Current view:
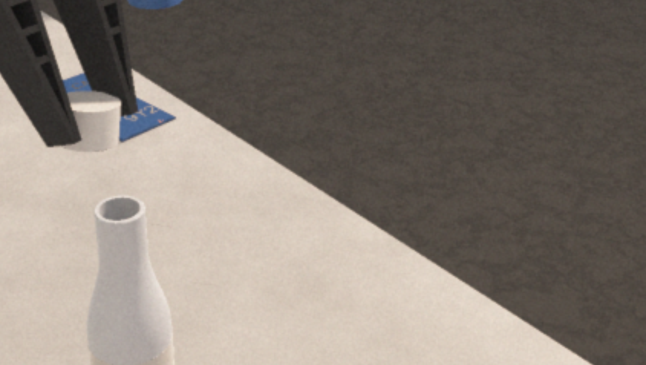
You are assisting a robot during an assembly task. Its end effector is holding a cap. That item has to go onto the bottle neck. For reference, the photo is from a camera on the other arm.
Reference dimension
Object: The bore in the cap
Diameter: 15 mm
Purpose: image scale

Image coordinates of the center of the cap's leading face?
[86, 140]
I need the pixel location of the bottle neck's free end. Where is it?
[119, 208]
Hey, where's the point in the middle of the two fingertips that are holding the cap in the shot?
[93, 129]
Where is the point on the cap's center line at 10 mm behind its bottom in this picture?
[88, 107]
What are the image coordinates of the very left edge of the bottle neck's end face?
[93, 211]
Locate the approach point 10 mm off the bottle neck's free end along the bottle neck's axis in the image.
[117, 178]
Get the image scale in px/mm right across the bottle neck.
3.5
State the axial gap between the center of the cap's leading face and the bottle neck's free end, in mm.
18.3 mm
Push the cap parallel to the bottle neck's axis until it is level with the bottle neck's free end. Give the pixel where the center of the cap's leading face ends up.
[92, 195]
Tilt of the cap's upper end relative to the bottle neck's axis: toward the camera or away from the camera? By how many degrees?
Away, 7°
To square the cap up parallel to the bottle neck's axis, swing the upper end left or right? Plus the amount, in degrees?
Left, 7°
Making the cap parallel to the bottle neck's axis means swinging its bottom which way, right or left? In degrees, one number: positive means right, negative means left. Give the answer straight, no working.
7
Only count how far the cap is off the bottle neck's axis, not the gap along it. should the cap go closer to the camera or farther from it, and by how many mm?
closer to the camera, 8.8 mm
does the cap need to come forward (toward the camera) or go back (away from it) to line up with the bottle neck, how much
forward, 8.8 mm
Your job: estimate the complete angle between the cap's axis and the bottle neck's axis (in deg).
10°
